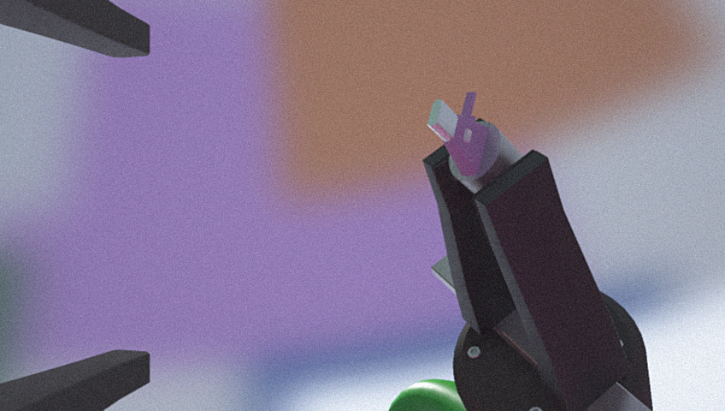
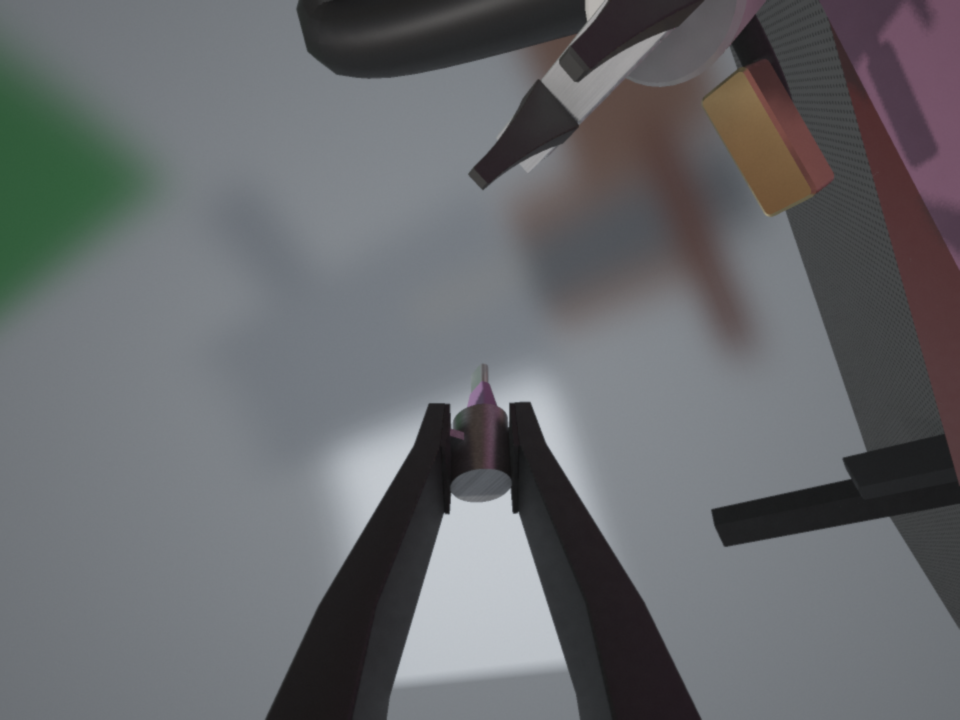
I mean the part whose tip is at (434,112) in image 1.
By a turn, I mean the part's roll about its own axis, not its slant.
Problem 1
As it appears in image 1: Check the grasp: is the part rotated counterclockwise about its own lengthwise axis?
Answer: yes
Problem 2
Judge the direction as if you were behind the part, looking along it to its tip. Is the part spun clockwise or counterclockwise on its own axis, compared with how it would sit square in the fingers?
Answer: clockwise
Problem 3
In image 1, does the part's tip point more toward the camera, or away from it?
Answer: toward
